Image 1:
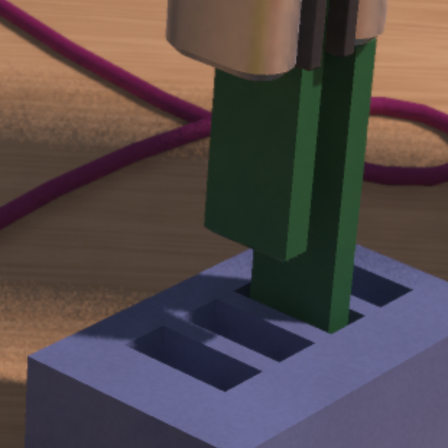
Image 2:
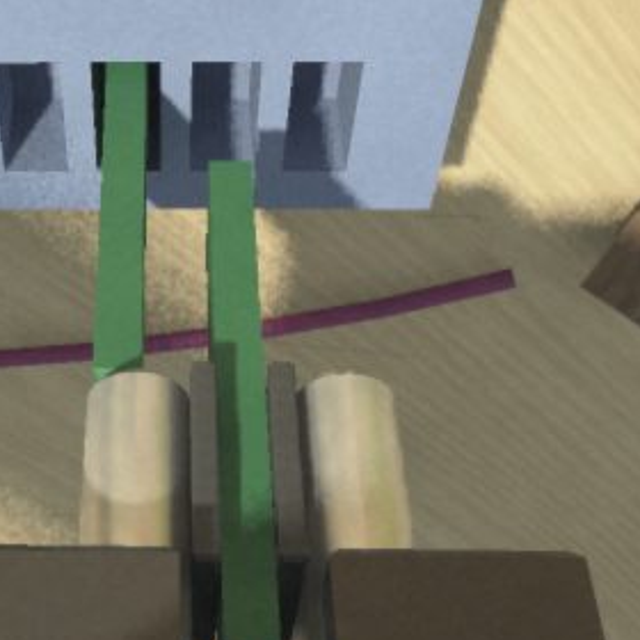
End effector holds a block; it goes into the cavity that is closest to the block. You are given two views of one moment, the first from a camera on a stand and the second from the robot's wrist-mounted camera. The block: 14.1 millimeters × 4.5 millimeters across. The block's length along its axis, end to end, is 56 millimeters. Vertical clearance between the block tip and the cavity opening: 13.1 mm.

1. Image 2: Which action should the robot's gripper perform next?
It's lined up and straight, so push it straight in.
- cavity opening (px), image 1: (247, 330)
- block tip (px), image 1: (254, 244)
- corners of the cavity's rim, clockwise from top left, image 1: (179, 317), (216, 298), (315, 342), (279, 362)
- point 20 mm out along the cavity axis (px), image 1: (258, 198)
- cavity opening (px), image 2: (223, 119)
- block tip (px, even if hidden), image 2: (227, 199)
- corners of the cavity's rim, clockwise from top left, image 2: (191, 61), (262, 61), (253, 171), (189, 171)
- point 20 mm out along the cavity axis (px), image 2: (229, 245)
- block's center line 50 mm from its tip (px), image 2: (245, 623)
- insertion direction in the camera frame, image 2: [0.01, -0.78, 0.63]
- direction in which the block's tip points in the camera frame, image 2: [0.01, -0.78, 0.63]
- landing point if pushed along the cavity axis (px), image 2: (223, 119)
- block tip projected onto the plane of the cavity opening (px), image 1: (247, 329)
